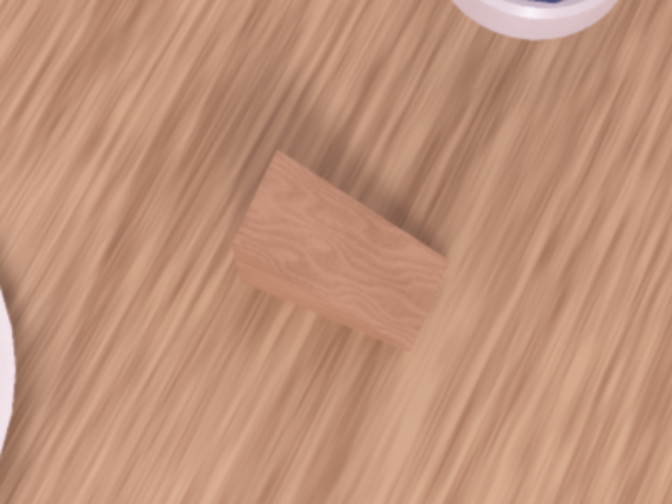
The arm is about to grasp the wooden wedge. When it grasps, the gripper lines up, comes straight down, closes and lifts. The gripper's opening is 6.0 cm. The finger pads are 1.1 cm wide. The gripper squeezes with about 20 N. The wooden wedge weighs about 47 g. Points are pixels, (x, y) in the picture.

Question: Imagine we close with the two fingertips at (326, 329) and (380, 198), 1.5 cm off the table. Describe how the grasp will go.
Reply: It's held firmly, and lifts cleanly.
